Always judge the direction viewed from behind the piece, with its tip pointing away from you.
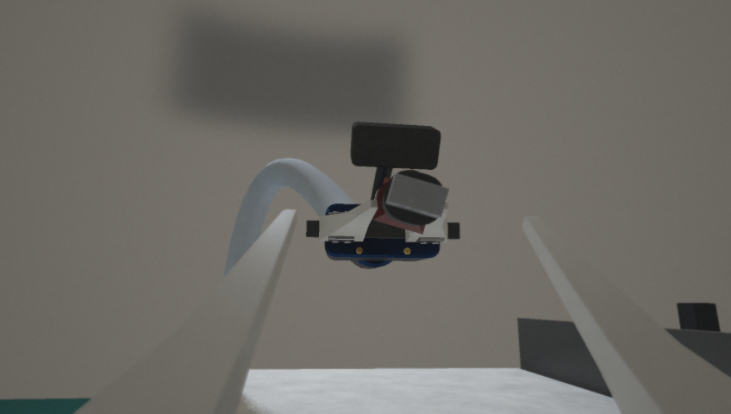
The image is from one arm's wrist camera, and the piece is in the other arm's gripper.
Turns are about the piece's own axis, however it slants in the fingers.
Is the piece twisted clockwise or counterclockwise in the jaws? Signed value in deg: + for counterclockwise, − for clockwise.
15
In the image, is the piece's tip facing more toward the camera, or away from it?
Toward
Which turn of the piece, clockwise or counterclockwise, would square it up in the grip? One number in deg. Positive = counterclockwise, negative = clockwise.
-15
